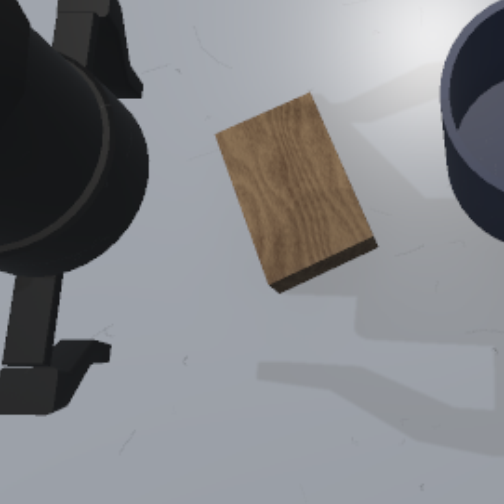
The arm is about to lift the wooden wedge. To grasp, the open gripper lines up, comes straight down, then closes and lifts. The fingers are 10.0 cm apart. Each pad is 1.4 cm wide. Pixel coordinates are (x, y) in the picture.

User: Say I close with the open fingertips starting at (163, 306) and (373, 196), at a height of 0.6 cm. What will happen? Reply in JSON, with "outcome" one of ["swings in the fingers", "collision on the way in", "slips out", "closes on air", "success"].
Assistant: {"outcome": "success"}
